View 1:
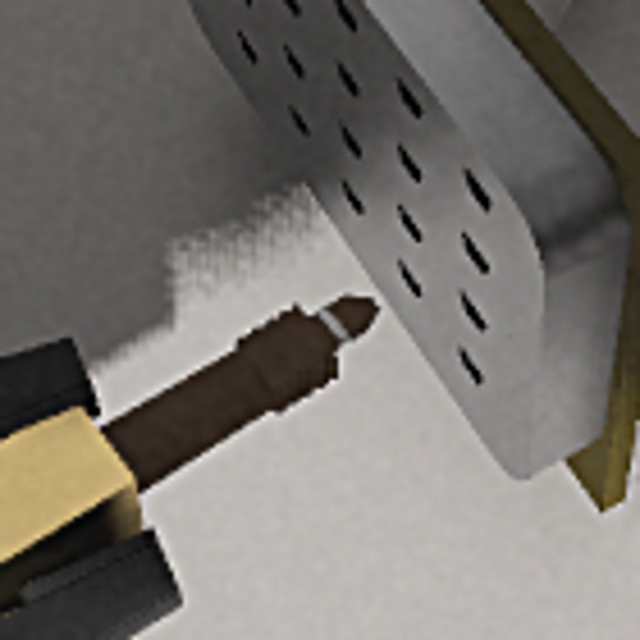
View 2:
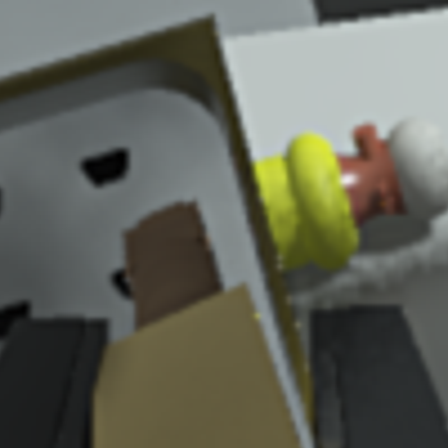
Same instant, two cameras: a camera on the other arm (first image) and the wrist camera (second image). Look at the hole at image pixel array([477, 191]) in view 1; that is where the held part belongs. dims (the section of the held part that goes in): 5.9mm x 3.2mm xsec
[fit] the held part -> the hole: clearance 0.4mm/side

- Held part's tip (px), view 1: [375, 305]
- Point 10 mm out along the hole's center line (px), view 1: [413, 224]
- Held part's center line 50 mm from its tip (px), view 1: [34, 512]
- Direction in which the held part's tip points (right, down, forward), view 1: [0.80, -0.43, 0.41]
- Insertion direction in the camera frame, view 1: [0.86, -0.40, 0.33]
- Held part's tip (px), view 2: [163, 213]
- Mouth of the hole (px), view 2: [106, 168]
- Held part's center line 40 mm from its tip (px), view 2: [195, 389]
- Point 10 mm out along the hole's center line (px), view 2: [102, 200]
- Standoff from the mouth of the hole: 0.0208 m
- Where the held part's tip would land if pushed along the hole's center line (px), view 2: [165, 145]
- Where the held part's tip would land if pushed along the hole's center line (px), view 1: [511, 234]

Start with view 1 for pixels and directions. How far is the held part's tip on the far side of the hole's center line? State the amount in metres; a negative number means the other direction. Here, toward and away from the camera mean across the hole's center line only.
-0.0046

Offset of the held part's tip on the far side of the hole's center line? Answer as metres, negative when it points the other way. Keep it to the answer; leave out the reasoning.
-0.0046

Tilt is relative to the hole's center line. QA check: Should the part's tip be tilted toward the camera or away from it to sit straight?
The tip should be tilted 5° toward the camera.

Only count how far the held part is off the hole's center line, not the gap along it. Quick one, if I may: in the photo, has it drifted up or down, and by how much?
Down, 7.1 mm

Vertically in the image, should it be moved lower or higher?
Higher

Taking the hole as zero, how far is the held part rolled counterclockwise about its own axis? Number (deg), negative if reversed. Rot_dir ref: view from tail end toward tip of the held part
4

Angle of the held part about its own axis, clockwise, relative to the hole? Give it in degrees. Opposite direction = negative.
-4

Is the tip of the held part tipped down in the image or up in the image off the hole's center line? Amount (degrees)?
Up, 4°

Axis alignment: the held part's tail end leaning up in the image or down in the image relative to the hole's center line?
Down

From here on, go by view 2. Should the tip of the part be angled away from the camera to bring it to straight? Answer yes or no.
no

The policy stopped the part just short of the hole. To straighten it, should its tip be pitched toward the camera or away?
Its tip should be pitched toward the camera.
